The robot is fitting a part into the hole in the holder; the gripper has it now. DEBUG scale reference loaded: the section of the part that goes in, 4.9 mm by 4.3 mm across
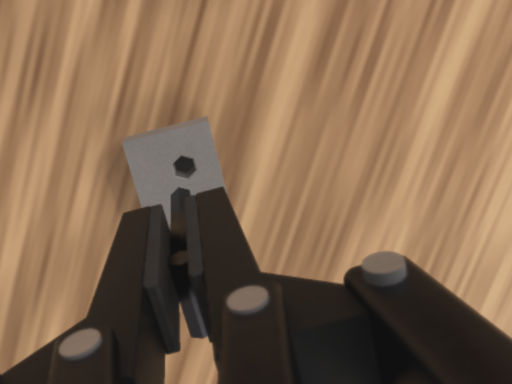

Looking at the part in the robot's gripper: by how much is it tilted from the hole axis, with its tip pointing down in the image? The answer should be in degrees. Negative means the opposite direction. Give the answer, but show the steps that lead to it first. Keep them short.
Tip at (181, 196)
30 mm back along its center line: (184, 259)
If it were straight, that would be at (180, 248)
The difference has a component of 11.4 px down in the image
At about 5.49 px/mm, that's 11.4 / 5.49 = 2.1 mm
Its rear end leans asin(2.1 / 30) = 4° that way, so its tip points up in the image
Final answer: -4

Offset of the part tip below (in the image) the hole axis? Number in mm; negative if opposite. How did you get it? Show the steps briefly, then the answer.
Tip at (181, 196), hole at (184, 167)
Gap along the axis ≈ 13.0 mm
Pushed straight in, it lands at (182, 181)
Its miss has a component of 13.6 px down in the image
Scale that way ≈ 3.99 px/mm
Offset = 13.6 / 3.99 = 3.4 mm
Final answer: 3.4

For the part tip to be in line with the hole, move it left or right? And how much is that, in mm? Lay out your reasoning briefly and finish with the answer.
Tip at (181, 196), hole at (184, 167)
Gap along the axis ≈ 13.0 mm
Pushed straight in, it lands at (182, 181)
Its miss has a component of 2.3 px left
Scale that way ≈ 4.13 px/mm
Offset = 2.3 / 4.13 = 0.6 mm
Final answer: right, 0.6 mm

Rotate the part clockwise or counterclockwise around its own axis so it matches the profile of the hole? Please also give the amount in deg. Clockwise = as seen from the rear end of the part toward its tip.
0 degrees

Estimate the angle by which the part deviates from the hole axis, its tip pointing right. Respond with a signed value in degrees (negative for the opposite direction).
-1

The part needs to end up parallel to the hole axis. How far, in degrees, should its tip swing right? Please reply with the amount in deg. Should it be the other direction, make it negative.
1
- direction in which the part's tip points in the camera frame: [-0.08, -0.33, 0.94]
